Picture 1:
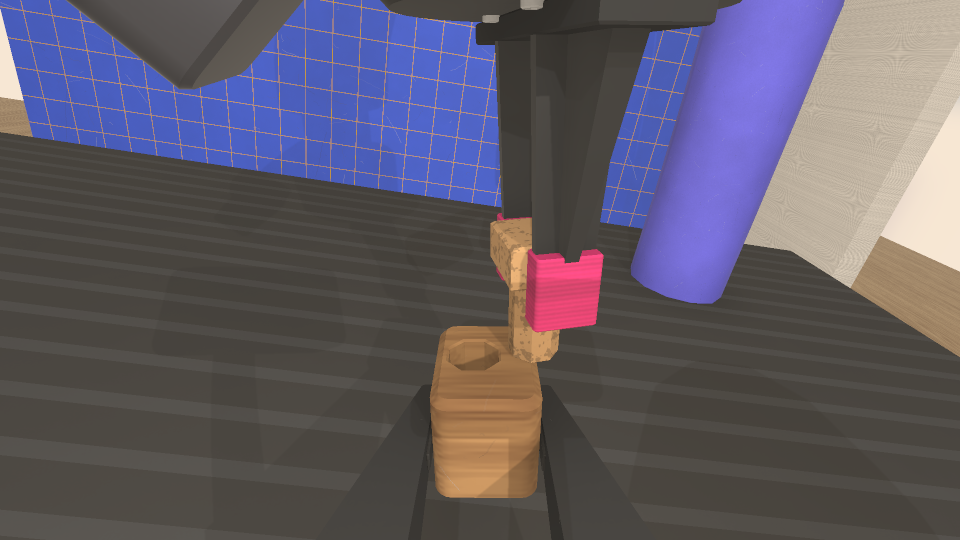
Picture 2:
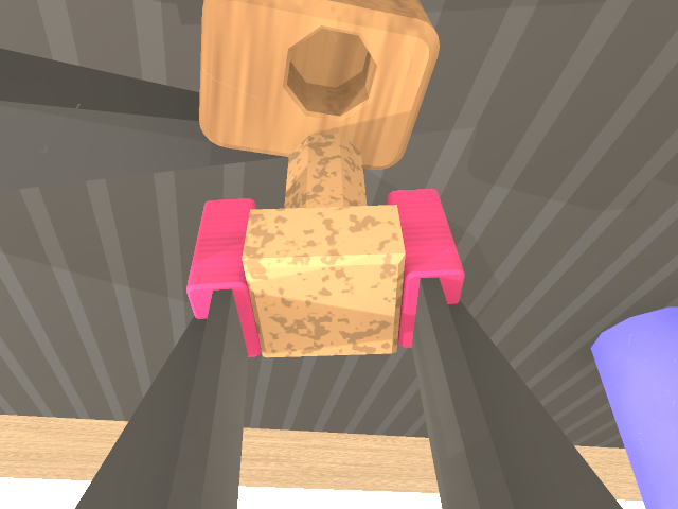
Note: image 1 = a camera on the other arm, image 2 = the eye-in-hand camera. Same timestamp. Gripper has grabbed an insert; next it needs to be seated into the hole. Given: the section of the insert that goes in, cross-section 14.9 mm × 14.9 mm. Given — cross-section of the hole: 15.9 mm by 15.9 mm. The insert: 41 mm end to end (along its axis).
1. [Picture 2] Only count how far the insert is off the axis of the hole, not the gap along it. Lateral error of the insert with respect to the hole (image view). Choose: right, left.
Left

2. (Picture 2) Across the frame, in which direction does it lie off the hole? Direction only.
left

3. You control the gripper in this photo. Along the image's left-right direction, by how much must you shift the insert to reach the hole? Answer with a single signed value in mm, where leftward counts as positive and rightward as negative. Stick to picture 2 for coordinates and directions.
-2.7 mm

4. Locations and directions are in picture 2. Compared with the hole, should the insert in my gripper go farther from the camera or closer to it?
It should go closer to the camera.

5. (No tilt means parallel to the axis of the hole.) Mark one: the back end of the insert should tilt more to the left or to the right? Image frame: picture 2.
right

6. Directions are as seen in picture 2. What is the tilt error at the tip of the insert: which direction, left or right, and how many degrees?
Right, 2°

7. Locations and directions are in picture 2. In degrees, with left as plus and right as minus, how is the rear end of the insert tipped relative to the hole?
+2°
